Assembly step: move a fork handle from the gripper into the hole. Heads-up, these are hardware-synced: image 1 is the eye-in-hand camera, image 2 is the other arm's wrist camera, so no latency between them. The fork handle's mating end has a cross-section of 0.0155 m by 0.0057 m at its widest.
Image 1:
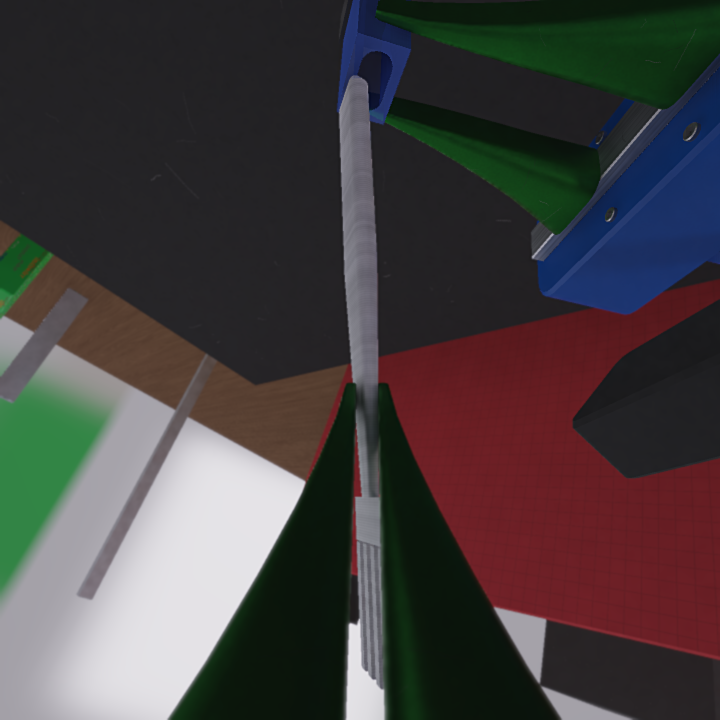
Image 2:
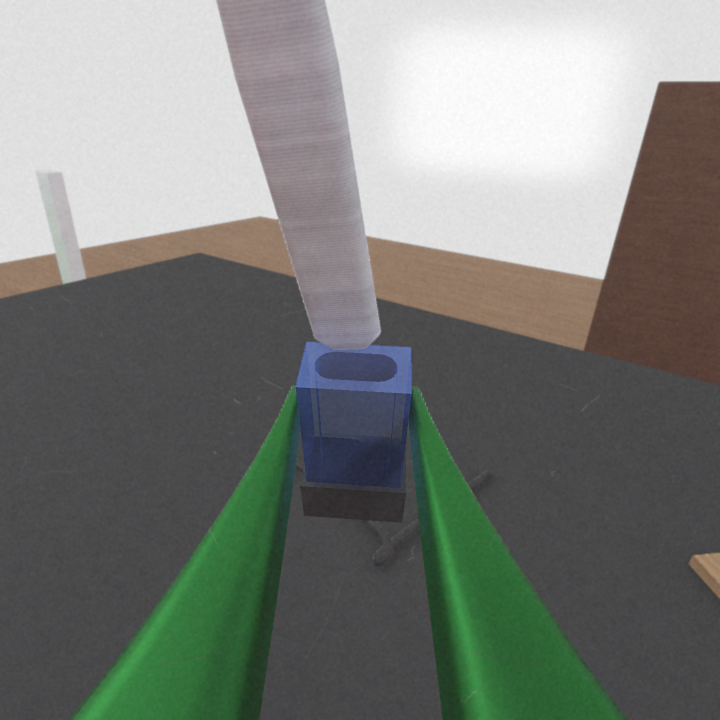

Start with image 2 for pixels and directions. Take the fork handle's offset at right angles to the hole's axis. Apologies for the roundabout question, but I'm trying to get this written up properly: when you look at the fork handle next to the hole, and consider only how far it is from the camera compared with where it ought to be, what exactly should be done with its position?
Move it closer to the camera
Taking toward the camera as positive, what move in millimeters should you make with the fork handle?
5.4 mm
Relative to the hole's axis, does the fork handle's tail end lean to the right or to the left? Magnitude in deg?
left, 8.7 degrees
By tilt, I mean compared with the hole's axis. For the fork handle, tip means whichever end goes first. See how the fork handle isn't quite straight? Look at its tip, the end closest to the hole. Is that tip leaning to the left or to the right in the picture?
Right
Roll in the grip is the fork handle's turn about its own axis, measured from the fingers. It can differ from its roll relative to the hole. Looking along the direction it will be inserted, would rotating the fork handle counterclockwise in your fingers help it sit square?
Yes
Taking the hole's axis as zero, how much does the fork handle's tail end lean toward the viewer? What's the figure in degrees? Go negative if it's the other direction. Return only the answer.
6.4
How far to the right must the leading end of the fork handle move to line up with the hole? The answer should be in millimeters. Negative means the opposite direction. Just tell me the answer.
1.4
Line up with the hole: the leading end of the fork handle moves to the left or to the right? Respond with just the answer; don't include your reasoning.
right
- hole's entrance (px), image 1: (371, 82)
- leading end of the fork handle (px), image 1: (352, 88)
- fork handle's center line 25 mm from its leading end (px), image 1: (355, 160)
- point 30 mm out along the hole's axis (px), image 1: (367, 156)
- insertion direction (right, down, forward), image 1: [0.04, -0.91, 0.42]
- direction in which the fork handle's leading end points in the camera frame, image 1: [-0.04, -0.97, 0.26]
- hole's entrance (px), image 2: (356, 366)
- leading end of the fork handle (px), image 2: (349, 344)
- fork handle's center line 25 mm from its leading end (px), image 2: (329, 257)
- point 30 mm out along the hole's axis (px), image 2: (356, 248)
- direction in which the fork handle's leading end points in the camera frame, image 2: [0.14, 0.65, 0.74]
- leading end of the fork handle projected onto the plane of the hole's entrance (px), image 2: (349, 350)
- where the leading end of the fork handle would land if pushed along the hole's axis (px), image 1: (352, 83)
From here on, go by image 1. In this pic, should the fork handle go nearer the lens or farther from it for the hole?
Nearer
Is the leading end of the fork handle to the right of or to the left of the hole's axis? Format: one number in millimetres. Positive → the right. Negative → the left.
-5.5
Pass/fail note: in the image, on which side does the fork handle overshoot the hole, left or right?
Left
